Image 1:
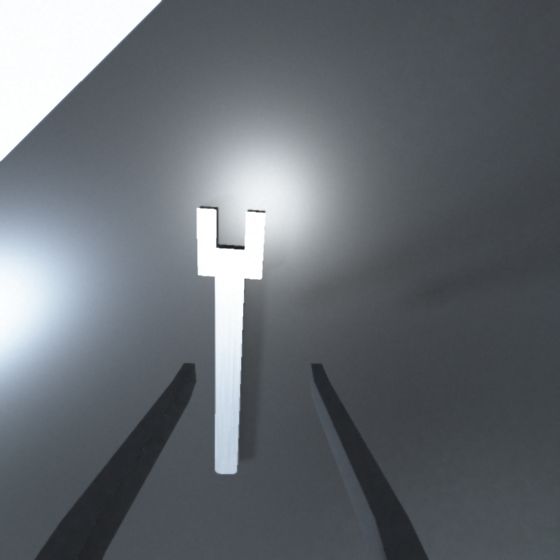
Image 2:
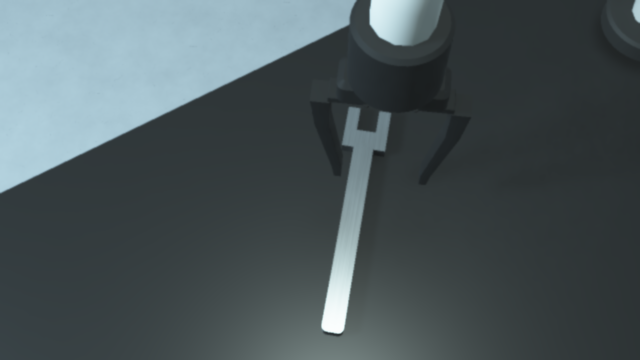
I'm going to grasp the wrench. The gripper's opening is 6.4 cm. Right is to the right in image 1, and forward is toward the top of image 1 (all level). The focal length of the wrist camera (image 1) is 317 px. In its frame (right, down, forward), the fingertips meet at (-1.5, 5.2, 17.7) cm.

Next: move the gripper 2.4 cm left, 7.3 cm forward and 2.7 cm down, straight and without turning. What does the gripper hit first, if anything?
Nothing
